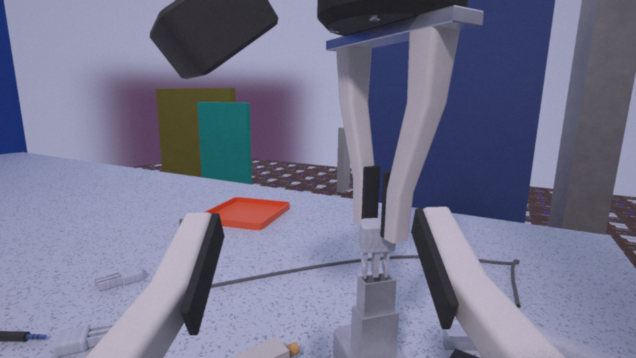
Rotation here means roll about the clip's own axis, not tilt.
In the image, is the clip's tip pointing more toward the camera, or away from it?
away
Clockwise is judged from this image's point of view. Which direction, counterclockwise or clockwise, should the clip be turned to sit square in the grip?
counterclockwise
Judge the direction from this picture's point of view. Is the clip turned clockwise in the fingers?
yes
